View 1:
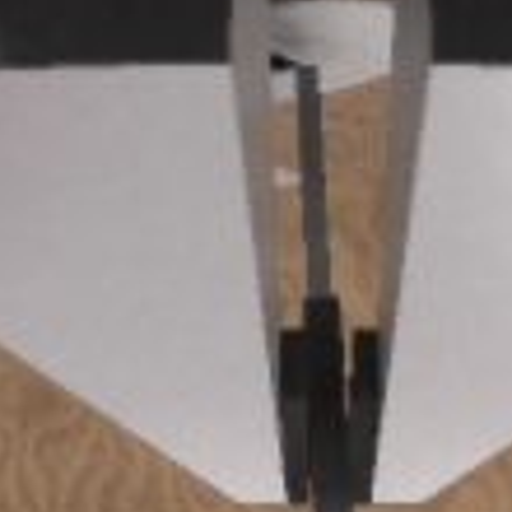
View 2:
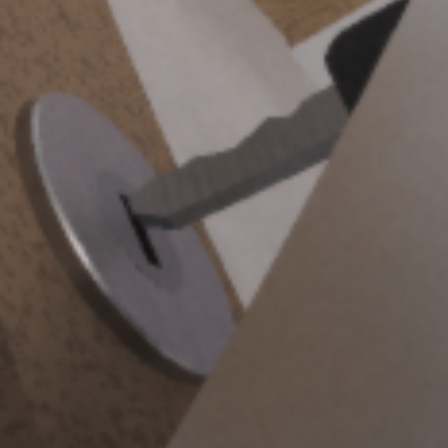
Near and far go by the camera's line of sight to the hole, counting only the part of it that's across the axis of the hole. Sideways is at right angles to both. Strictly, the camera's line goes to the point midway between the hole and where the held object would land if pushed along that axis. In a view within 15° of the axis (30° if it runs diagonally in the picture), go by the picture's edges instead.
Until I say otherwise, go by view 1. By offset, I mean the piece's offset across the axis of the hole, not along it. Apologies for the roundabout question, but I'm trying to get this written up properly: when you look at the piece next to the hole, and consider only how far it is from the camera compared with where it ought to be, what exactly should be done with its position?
Move it farther from the camera
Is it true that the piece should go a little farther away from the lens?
Yes
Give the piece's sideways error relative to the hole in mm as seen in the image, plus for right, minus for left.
+3.0 mm
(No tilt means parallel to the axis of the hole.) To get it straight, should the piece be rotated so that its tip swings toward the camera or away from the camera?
Away from the camera
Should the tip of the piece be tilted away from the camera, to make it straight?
Yes
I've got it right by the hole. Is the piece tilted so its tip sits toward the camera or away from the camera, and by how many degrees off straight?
Tip toward the camera, 2°
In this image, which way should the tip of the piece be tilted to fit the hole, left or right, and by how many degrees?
Left, 5 degrees
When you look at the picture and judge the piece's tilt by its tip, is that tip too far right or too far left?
The tip is too far right.
